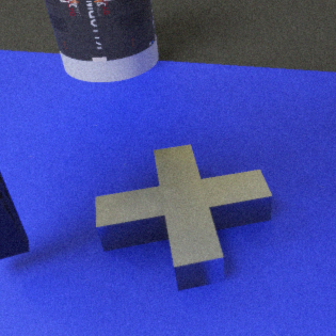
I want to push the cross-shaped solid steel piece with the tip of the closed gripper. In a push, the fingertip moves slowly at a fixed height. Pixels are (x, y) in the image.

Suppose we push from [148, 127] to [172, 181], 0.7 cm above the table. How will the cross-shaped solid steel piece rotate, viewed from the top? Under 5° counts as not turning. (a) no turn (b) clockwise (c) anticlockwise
a
